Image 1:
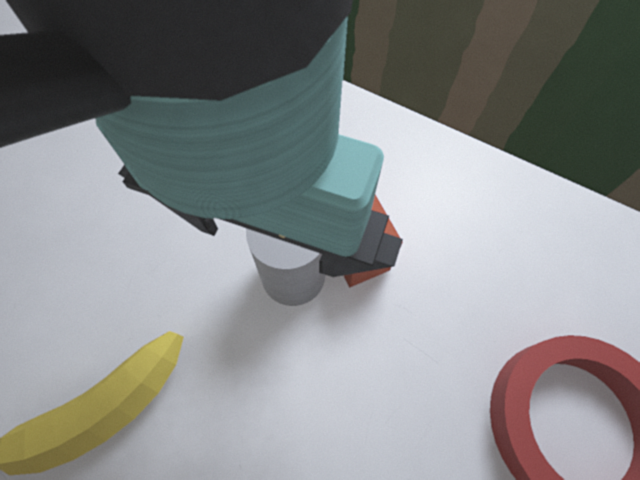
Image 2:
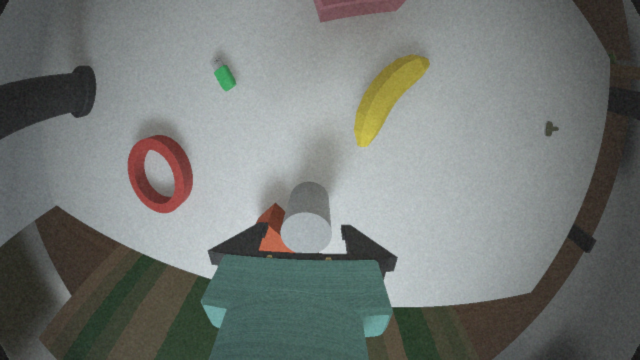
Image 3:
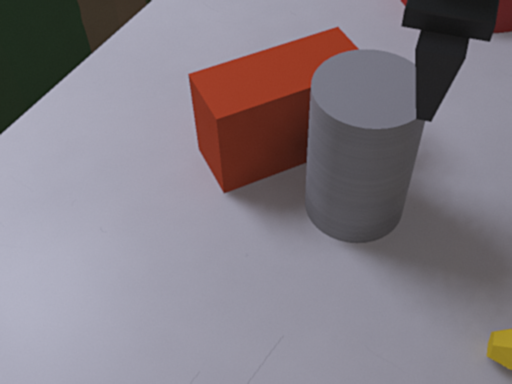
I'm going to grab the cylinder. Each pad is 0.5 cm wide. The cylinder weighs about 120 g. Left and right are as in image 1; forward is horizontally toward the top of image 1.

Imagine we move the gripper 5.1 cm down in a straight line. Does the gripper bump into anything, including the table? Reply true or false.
false
